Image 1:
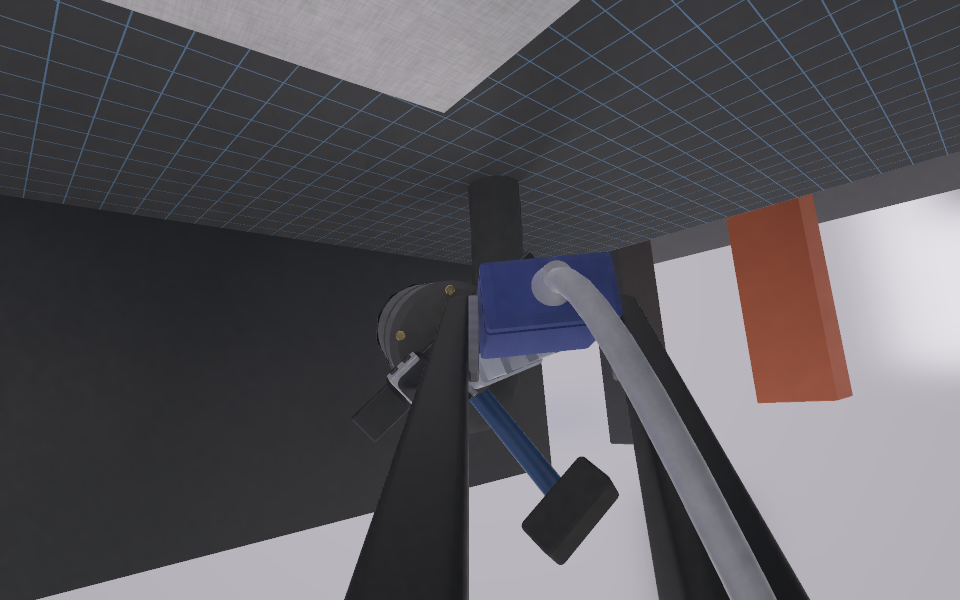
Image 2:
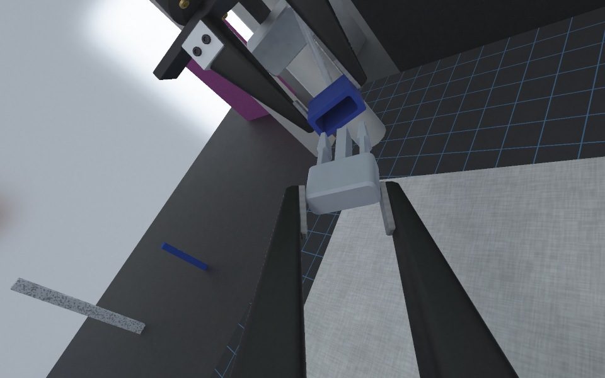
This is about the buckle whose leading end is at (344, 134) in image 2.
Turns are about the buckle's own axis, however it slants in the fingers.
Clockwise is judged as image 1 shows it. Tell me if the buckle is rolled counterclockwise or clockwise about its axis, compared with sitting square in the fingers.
Clockwise

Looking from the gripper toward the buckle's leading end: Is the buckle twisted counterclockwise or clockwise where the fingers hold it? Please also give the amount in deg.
Counterclockwise, 22°

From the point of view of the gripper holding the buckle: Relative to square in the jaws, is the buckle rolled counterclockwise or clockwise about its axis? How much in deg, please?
Counterclockwise, 22°

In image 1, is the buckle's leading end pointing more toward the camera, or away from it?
Toward
